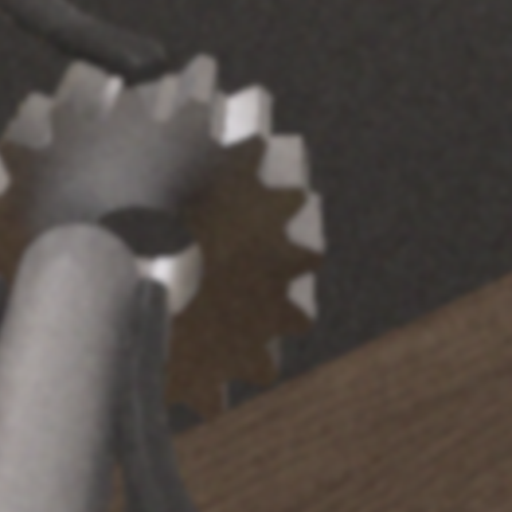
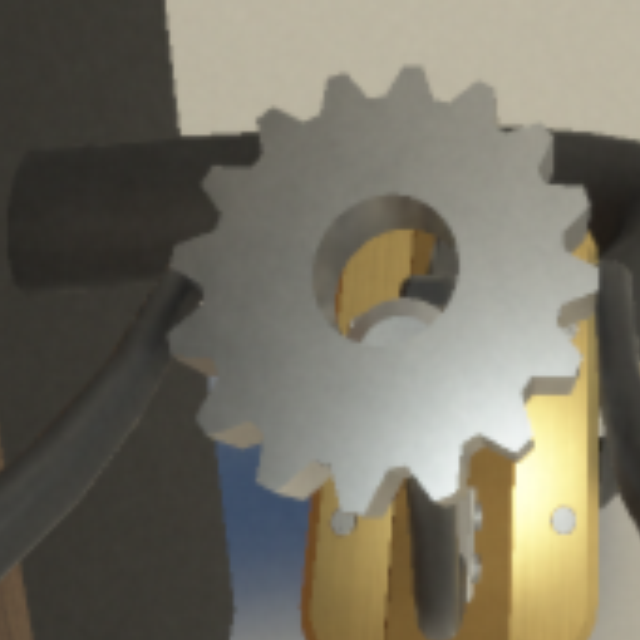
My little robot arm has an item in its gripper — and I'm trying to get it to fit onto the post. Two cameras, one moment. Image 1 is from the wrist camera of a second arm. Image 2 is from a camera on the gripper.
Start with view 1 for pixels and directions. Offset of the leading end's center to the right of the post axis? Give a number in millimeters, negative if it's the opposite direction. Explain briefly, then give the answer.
Leading end at [138, 264], post at [81, 270]
Gap along the axis ≈ 1.2 mm
Pushed straight on, it lands at [137, 270]
Its miss has a component of 55.6 px to the right
Scale that way ≈ 9.4 px/mm
Offset = 55.6 / 9.4 = 5.9 mm
Answer: 5.9

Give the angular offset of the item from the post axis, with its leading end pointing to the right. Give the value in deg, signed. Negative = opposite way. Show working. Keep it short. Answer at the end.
Leading end at [138, 264]
10 mm back along its center line: [148, 222]
If it were straight, that would be at [144, 220]
The difference has a component of 4.4 px to the right
At about 8.65 px/mm, that's 4.4 / 8.65 = 0.5 mm
Its back end leans asin(0.5 / 10) = 3° that way, so its leading end points to the left
Answer: -3

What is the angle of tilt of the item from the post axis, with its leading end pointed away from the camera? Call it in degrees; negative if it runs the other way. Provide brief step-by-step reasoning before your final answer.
Leading end at [138, 264]
10 mm back along its center line: [148, 222]
If it were straight, that would be at [144, 220]
The difference has a component of 1.7 px further from the camera
At about 8.02 px/mm, that's 1.7 / 8.02 = 0.2 mm
Its back end leans asin(0.2 / 10) = 1° that way, so its leading end points nearer to the camera
Answer: -1
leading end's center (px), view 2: [401, 296]
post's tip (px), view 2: [398, 360]
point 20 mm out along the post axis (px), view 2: [380, 339]
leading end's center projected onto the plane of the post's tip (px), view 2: [402, 298]
